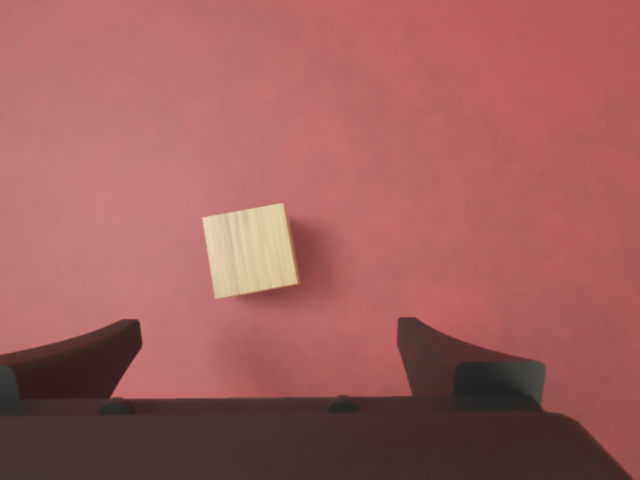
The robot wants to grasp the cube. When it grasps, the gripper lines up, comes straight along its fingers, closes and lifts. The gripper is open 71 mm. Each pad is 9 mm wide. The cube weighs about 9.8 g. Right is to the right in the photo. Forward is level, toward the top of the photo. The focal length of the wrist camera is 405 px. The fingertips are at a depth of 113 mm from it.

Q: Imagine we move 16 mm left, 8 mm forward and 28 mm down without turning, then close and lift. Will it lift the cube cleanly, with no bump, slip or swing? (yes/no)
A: no

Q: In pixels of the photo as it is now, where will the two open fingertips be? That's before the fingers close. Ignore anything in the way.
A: [132, 301] and [336, 300]
